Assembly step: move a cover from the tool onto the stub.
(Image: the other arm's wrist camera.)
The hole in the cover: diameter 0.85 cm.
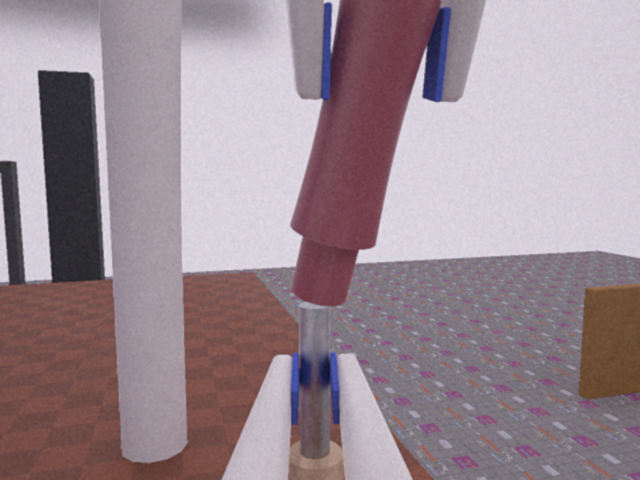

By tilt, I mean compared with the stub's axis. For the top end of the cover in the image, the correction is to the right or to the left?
left
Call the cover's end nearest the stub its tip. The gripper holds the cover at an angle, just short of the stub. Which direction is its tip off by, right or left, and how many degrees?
Left, 13 degrees
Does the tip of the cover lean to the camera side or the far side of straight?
It leans to the far side, by 11°.
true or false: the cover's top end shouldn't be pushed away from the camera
false
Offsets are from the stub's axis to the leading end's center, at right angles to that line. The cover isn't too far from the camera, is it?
No, it isn't.
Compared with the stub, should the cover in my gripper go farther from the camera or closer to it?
It should go farther from the camera.
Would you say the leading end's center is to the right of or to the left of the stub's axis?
right
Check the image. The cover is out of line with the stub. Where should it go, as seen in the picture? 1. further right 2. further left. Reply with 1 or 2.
2
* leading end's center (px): (318, 293)
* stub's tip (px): (314, 305)
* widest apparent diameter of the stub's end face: 31 px
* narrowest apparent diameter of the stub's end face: 8 px
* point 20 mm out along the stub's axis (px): (314, 225)
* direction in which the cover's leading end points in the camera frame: [-0.22, 0.93, 0.30]
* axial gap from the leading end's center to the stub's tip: 4.0 mm
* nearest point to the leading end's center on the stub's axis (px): (314, 289)
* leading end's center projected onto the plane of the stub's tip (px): (318, 310)
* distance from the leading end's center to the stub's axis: 5.0 mm
